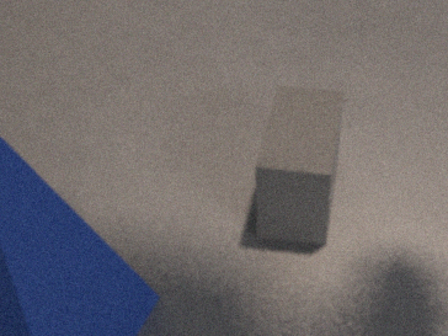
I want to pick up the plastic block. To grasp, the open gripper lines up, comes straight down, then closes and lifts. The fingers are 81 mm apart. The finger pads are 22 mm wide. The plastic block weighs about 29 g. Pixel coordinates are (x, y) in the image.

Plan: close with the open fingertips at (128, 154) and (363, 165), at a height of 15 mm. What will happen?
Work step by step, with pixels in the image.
Way in: clear.
The fingers overlap it by 16 mm from their tips.
Width at the pads: 23 mm
Once gripped, the pads press on it head-on.
Weight: about 29 g
Center of mass: (301, 162), 0 mm horizontally from the middle of where it's gripped
The pads can hold that.
Answer: It's held firmly, and lifts cleanly.
